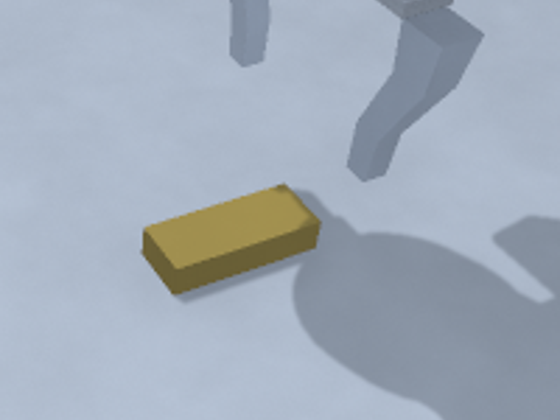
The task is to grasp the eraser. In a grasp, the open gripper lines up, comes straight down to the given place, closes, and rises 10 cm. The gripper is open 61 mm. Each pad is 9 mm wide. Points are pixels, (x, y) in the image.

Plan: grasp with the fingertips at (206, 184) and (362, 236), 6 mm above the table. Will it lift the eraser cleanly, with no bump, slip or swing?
No
